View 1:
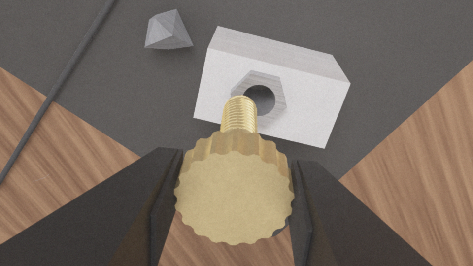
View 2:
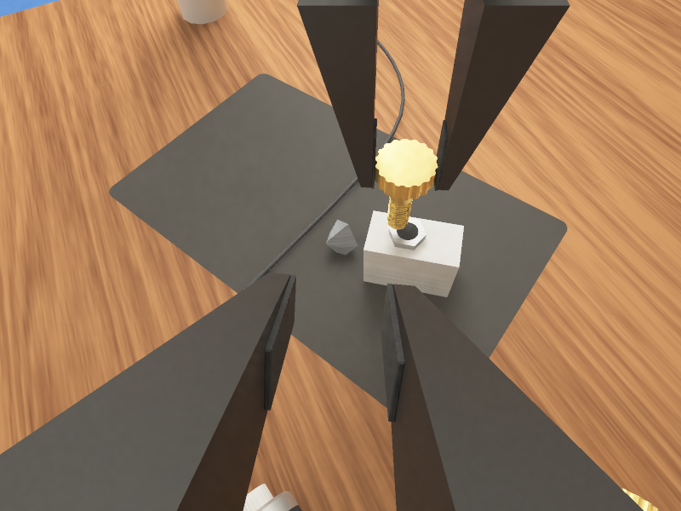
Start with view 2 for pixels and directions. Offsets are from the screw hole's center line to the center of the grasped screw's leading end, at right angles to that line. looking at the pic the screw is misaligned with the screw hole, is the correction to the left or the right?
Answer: to the right
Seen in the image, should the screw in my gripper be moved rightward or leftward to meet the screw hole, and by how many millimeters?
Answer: Rightward, 8.6 mm
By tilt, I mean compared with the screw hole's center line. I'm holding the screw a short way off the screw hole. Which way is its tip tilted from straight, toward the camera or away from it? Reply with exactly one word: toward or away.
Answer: away
